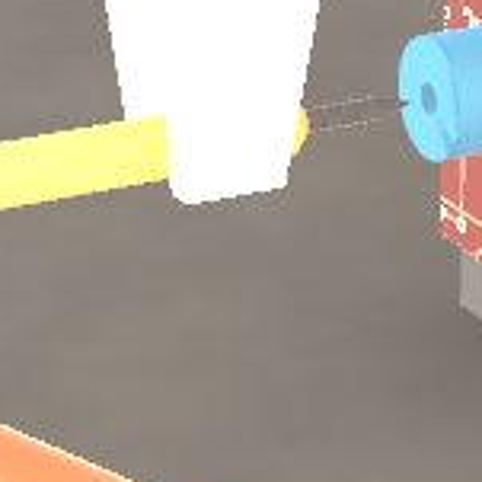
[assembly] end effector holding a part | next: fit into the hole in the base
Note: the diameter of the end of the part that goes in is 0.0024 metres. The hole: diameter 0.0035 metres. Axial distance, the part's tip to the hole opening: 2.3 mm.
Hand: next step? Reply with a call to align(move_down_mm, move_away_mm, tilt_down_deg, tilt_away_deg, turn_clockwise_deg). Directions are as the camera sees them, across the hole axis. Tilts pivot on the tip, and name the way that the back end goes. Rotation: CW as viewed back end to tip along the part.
align(0.0, 0.0, 0, 0, 0)
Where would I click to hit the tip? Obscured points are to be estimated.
(409, 102)
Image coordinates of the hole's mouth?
(428, 99)
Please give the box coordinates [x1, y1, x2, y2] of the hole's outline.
[420, 82, 436, 115]
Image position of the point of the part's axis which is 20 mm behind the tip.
(236, 133)
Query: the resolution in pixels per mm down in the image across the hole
9.6
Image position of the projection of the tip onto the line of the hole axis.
(409, 102)
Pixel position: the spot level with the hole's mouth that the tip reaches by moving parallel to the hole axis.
(428, 99)
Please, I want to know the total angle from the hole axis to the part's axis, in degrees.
0
